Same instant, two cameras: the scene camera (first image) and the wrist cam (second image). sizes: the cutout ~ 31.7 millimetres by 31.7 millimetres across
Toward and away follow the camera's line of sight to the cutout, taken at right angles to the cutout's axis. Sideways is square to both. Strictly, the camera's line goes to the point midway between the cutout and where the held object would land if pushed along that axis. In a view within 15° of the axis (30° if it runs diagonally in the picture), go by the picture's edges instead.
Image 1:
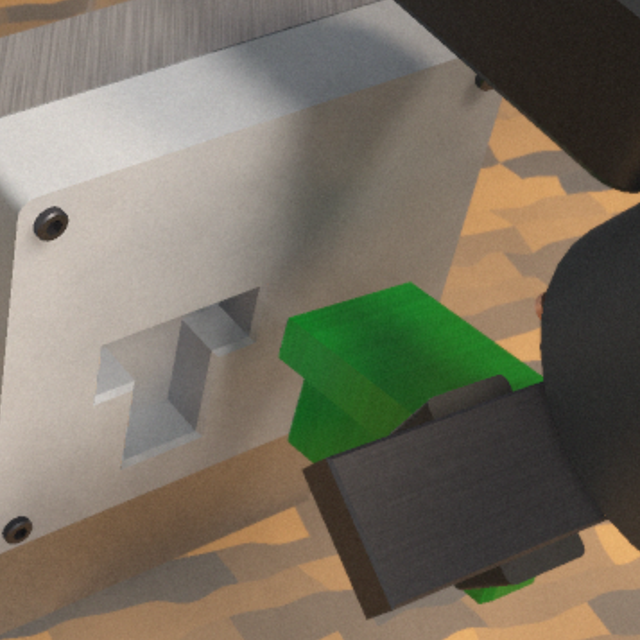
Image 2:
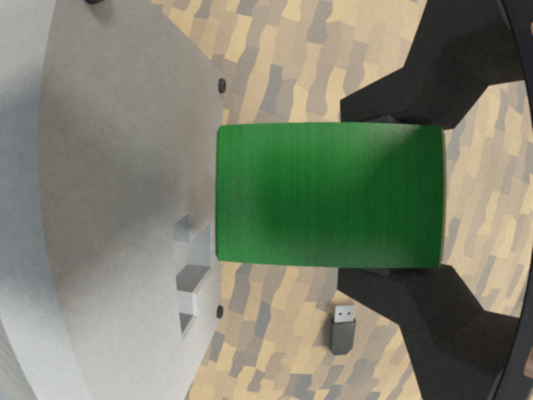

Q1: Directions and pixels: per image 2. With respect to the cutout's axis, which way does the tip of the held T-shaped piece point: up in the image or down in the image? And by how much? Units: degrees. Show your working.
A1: Tip at (233,193)
30 mm back along its center line: (356,195)
If it were straight, that would be at (354,199)
The difference has a component of 2.9 px up in the image
At about 4.11 px/mm, that's 2.9 / 4.11 = 0.7 mm
Its back end leans asin(0.7 / 30) = 1° that way, so its tip points down in the image
=> 1° down
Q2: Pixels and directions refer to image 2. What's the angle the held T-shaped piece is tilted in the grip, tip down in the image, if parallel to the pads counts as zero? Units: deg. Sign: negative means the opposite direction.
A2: 0
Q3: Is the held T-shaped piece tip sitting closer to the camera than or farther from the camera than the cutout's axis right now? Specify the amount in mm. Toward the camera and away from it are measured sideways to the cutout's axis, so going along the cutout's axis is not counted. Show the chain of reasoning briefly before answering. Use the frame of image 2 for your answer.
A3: Image 2: tip at (233,193), cutout at (198,263)
Image 1: tip at (326,363), cutout at (174,386)
Let g be the gap along the axis, d the offset away from image 2's camera, and s the offset downward in image 2
s ≈ -19.7 mm
In image 2 it looks 6.8 mm out along the axis: 0.95 g + 0.3 d + 0.04 s = 6.8
In image 1 it looks 21.7 mm across the axis (right is positive): -0.79 d - 0.62 s = 21.7
Solving: g = 11.8 mm, d = -12.0 mm
=> 12.0 mm closer
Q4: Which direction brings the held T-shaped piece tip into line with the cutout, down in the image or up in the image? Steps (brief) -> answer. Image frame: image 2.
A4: Tip at (233,193), cutout at (198,263)
Gap along the axis ≈ 11.8 mm
Pushed straight in, it lands at (189,191)
Its miss has a component of 71.5 px up in the image
Scale that way ≈ 3.62 px/mm
Offset = 71.5 / 3.62 = 19.8 mm
=> down
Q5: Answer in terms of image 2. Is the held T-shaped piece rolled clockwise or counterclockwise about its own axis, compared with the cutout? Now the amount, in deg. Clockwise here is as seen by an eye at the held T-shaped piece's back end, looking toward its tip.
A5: 9° clockwise
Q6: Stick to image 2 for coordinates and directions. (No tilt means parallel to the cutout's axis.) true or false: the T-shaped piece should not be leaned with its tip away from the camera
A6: true
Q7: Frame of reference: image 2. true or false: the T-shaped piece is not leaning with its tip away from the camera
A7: false
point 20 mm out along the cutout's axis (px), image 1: (243,463)
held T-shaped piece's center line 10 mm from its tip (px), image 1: (367,396)
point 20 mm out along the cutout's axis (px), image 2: (265,270)
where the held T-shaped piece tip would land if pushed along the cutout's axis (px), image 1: (284,321)
